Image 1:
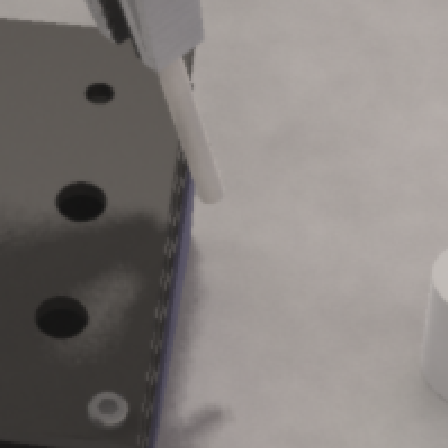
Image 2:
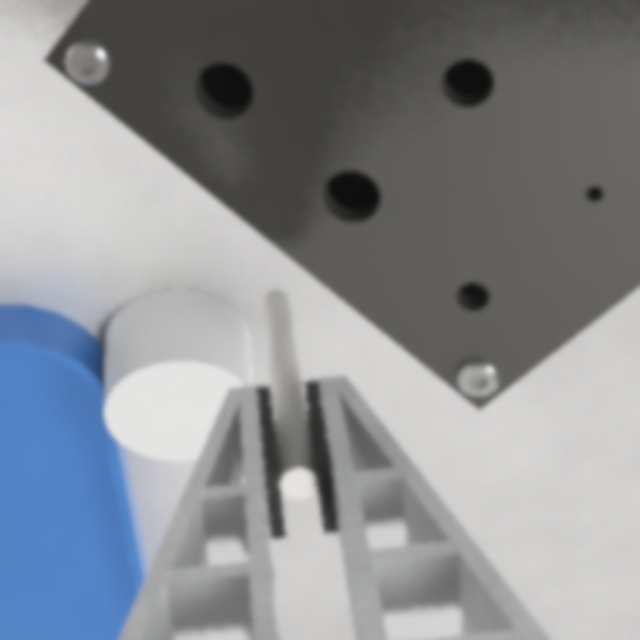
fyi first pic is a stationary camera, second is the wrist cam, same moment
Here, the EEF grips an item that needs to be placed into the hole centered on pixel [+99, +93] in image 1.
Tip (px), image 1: (212, 194)
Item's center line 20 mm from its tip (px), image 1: (185, 114)
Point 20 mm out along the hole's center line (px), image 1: (99, 21)
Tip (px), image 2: (276, 302)
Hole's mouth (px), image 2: (472, 297)
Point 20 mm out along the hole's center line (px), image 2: (461, 369)
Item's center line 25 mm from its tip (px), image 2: (285, 373)
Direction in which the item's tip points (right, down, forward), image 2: [0.00, -0.50, 0.86]
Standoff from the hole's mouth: 1.7 mm
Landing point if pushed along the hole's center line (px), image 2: (278, 297)
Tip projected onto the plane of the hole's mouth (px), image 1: (211, 200)
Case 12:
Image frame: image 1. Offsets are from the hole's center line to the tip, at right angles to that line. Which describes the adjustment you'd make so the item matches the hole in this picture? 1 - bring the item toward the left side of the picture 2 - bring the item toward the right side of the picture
1
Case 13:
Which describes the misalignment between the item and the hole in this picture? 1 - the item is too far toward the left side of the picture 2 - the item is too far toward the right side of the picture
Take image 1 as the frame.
2
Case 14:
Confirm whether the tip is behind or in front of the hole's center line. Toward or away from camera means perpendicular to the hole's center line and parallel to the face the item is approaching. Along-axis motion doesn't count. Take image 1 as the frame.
In front
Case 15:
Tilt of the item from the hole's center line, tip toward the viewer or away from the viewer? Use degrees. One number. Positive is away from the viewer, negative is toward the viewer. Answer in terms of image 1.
-6.8
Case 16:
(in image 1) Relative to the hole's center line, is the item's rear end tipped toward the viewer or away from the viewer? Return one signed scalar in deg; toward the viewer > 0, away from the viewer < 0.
-6.8
